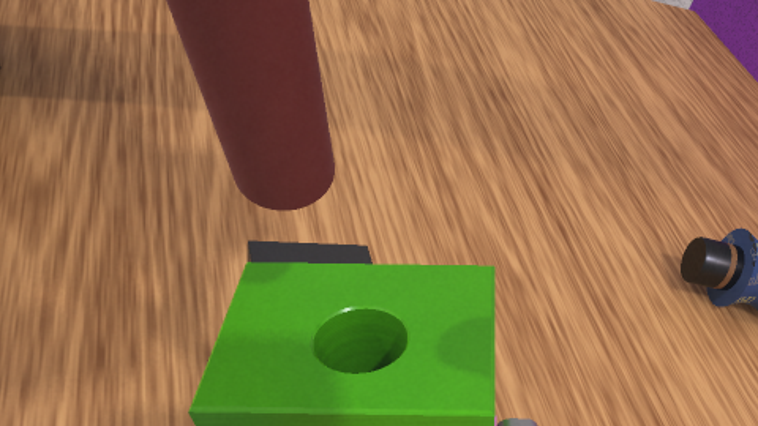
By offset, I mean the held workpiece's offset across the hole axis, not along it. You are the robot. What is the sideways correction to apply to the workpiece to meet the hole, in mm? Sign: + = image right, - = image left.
+4.6 mm
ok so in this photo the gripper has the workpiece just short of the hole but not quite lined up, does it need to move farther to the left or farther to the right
farther to the right
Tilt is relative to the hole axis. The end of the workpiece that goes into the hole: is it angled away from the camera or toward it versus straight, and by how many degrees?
Away from the camera, 22°
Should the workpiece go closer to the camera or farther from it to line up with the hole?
Farther
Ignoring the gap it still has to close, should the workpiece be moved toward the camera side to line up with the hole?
No
